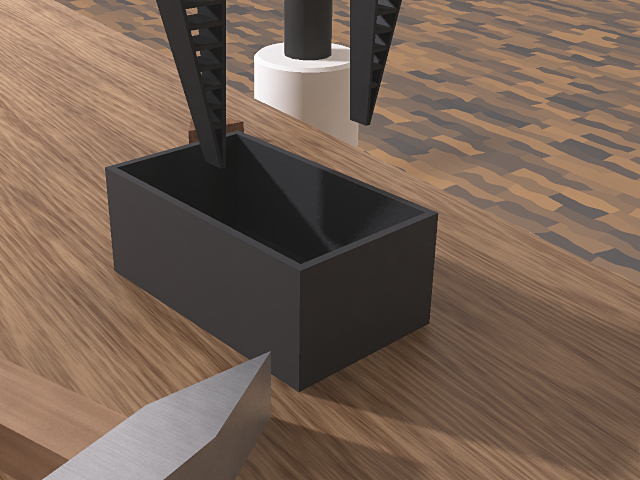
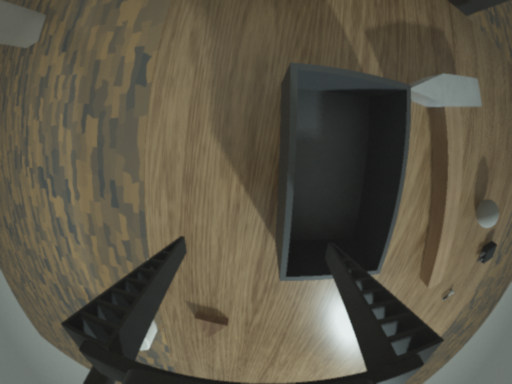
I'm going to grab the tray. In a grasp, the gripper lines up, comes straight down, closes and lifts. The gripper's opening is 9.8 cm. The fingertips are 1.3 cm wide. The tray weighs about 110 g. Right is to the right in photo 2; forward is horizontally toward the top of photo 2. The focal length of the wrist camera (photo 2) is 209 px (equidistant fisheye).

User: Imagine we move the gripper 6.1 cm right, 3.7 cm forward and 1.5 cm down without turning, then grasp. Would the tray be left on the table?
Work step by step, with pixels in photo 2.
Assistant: Open fingertips: (275, 187) and (397, 193)
Their height above the table: 3.8 cm
Way in: clear.
The fingers overlap it by 1.9 cm from their tips.
Width at the pads: 8.2 cm
Once gripped, the pads press on it head-on.
Weight: about 110 g
Center of mass: (334, 175), 1.0 cm horizontally from the middle of where it's gripped
The pads can hold that.
Answer: No

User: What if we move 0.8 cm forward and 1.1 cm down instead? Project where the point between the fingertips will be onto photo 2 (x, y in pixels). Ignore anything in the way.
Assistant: (256, 231)

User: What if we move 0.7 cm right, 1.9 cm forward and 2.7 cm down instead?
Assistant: (266, 208)

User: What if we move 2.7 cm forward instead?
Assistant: (256, 212)

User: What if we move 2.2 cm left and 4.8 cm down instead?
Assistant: (232, 219)

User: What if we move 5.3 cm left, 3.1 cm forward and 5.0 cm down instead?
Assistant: (196, 184)

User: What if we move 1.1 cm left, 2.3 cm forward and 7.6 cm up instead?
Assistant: (215, 312)
